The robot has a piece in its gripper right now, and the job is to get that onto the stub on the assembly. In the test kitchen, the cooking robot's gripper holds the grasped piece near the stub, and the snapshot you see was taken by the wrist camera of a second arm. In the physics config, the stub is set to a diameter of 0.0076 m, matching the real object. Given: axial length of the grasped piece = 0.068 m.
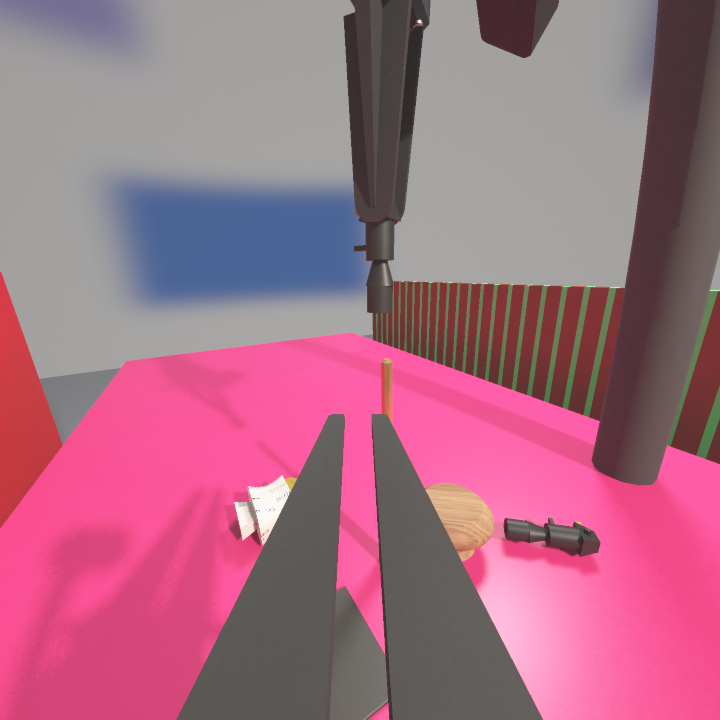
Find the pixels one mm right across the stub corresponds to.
1.5

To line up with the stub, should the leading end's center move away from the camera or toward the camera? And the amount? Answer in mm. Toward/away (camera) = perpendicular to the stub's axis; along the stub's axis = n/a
Hard to tell from this view: probably between 10.0 mm toward and 1.0 mm away. I'd look again from closer, or from another side.

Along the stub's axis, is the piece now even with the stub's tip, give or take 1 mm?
No

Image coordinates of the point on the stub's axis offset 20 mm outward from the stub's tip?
(386, 329)

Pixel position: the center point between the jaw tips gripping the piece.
(380, 224)

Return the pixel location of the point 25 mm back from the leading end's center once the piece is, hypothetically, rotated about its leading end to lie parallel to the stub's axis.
(379, 271)

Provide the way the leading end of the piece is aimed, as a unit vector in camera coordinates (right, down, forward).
[0.01, 0.96, 0.27]

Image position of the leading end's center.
(379, 312)

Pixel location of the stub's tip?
(386, 359)

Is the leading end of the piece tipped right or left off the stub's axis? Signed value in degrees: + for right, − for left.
-1

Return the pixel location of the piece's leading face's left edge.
(366, 312)

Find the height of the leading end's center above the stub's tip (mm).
30.2 mm

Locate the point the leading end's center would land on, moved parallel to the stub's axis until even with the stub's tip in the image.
(380, 357)
